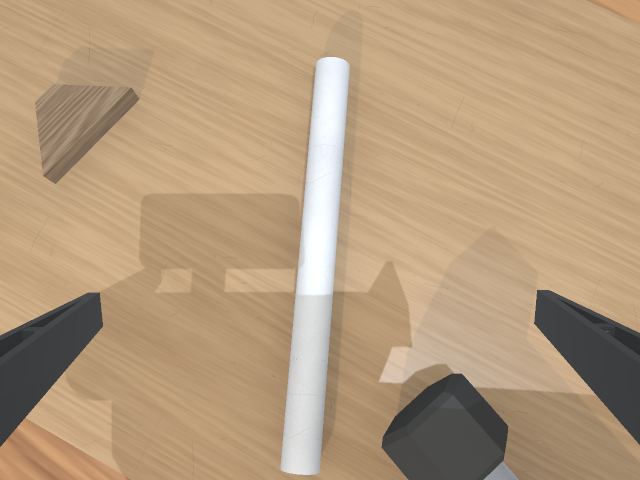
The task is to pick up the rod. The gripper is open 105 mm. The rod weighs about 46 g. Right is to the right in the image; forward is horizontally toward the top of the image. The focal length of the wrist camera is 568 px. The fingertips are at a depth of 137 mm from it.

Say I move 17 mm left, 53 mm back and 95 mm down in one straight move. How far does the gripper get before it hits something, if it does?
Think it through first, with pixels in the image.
Path of the gripper's tip: [318, 308] to [275, 464]
Height above the table: 145 mm to 51 mm
Nothing is in the way.
Answer: All the way

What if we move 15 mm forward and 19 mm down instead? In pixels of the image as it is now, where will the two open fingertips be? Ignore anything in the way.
[131, 262] and [506, 260]

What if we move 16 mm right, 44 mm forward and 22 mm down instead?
[196, 164] and [551, 162]
